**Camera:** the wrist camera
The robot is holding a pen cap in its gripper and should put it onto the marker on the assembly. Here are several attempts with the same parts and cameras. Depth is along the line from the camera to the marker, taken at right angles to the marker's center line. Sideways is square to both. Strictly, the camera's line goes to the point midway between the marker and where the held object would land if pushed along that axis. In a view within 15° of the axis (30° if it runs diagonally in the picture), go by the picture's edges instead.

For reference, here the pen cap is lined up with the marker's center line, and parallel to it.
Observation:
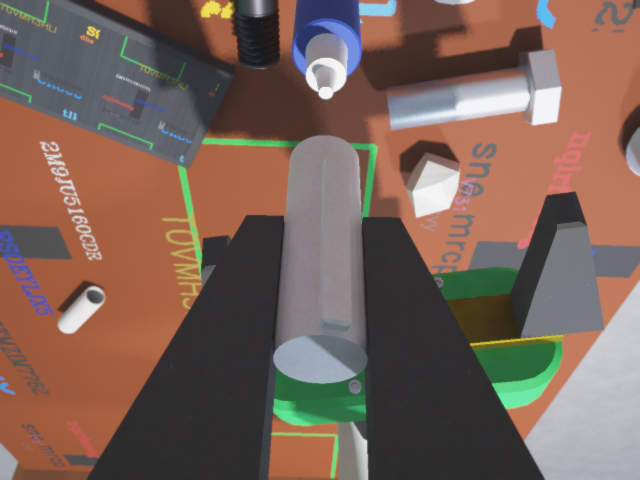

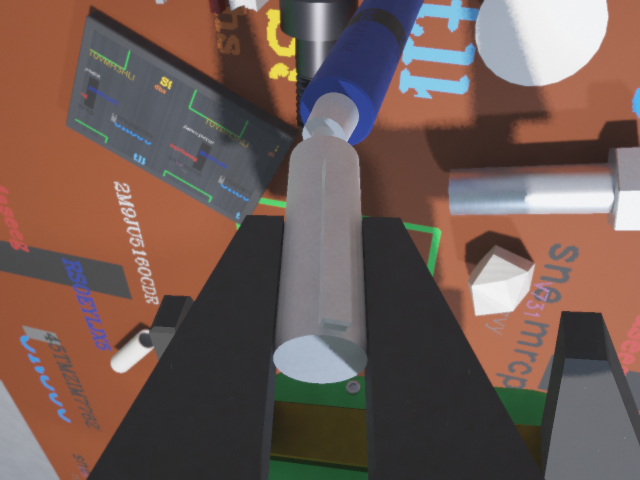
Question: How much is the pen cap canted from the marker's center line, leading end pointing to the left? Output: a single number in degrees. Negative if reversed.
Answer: 15.9
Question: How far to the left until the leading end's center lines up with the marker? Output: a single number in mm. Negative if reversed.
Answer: 2.7
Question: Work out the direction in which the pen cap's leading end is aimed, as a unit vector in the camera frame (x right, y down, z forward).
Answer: [0.02, -0.73, 0.68]
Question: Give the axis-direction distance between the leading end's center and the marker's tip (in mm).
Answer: 2.2

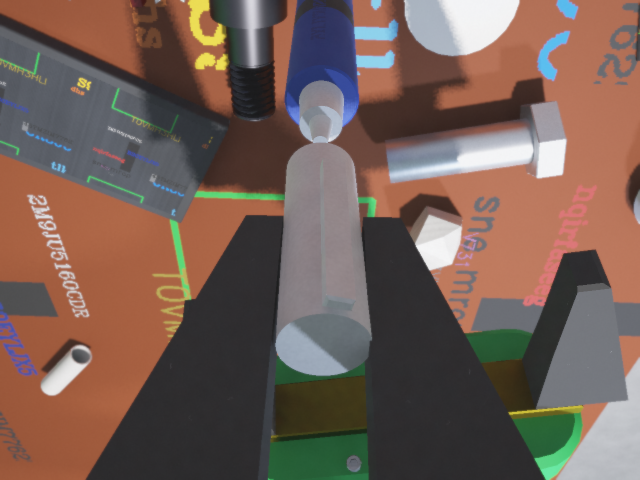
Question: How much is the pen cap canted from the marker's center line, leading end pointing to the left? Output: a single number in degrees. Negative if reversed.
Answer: 1.5
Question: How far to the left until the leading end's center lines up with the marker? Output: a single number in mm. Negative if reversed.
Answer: 0.3
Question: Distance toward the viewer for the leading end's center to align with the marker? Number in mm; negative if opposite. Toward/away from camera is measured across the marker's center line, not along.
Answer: 1.7
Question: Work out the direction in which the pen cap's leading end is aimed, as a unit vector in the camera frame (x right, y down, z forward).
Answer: [-0.01, -0.64, 0.77]
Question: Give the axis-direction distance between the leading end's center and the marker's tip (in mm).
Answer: 9.2

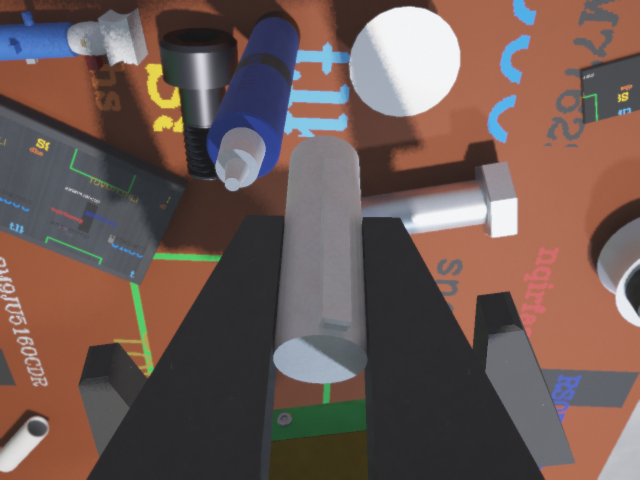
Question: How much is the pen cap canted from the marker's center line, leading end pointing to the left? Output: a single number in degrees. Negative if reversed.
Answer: 2.5
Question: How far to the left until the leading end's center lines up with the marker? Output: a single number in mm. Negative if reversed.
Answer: 19.9
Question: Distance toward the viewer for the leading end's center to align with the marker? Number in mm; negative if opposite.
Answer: -11.6
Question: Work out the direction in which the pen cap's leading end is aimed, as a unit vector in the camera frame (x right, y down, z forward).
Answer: [0.02, -0.73, 0.68]
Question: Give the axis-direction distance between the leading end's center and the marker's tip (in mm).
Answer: 2.9

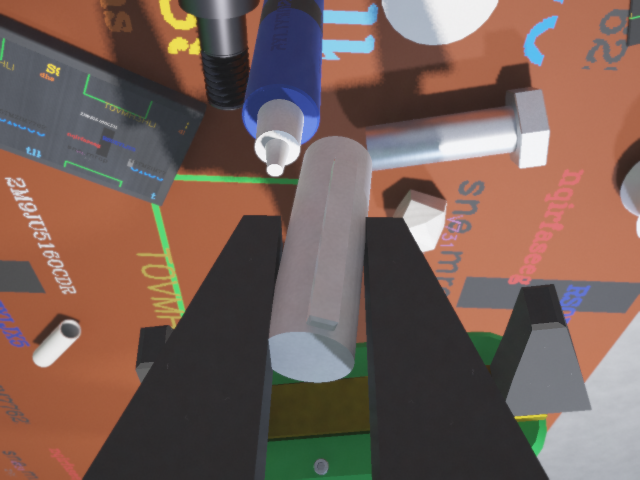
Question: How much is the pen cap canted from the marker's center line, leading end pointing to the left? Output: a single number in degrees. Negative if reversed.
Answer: -5.8
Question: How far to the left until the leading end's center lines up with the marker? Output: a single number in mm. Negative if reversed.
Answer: 14.1
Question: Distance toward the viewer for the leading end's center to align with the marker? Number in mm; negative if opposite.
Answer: -4.0
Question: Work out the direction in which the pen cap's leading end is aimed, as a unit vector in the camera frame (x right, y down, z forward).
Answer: [0.12, -0.72, 0.68]
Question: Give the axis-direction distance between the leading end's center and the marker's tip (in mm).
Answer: 0.9

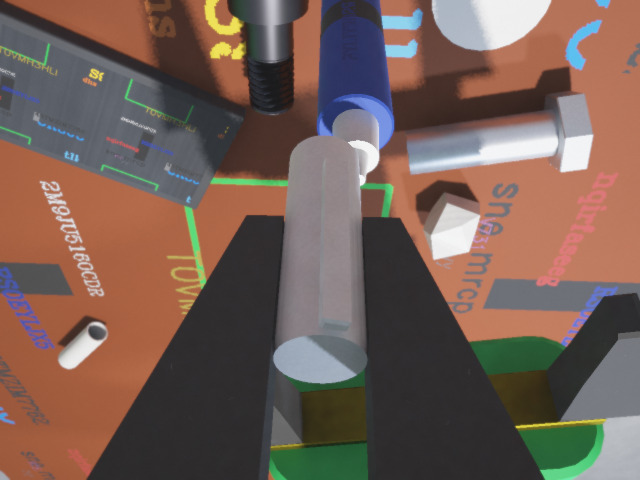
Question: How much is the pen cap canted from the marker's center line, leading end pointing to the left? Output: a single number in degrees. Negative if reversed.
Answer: 0.0
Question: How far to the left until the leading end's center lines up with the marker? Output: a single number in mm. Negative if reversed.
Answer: -7.5
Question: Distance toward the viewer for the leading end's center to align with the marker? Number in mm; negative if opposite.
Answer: -5.7
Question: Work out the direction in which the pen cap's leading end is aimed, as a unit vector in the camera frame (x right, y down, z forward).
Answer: [0.02, -0.73, 0.68]
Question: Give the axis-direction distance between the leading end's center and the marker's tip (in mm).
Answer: 0.2

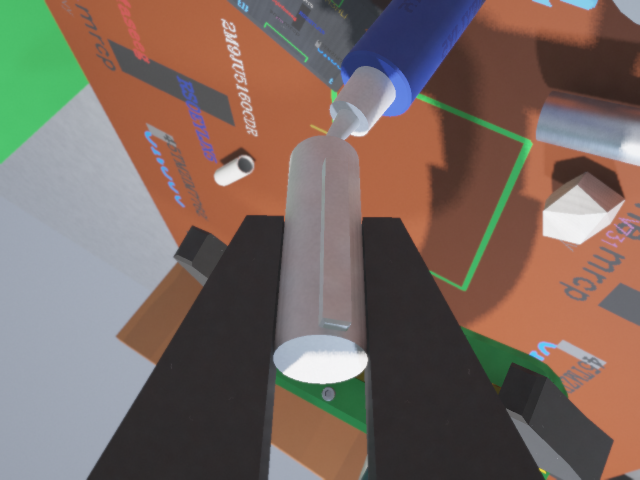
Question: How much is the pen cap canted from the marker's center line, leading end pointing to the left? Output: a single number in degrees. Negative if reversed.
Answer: 22.4
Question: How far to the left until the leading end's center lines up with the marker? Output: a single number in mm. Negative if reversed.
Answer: 1.6
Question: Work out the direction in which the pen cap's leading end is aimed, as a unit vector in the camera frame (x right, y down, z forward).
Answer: [0.02, -0.73, 0.68]
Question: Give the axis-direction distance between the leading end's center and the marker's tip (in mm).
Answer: 5.5

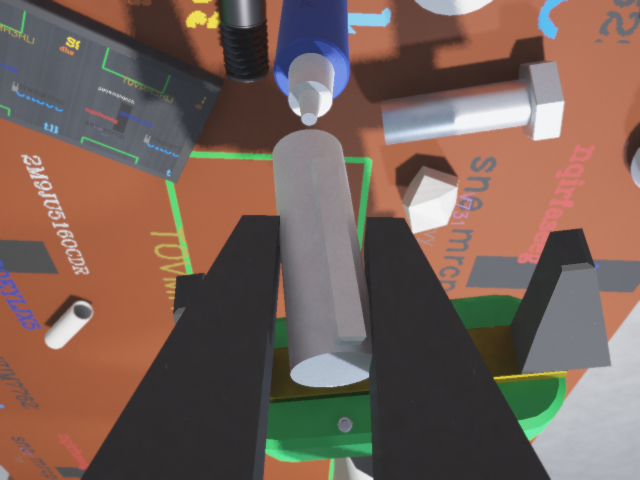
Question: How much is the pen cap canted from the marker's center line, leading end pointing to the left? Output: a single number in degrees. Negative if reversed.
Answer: 7.8
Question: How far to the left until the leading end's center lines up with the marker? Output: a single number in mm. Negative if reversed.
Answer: 0.0
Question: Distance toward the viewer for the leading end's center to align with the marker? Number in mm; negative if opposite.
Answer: 0.1
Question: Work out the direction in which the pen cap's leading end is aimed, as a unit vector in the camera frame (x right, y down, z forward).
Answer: [-0.11, -0.81, 0.57]
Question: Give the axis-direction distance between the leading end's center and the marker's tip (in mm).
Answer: 12.6
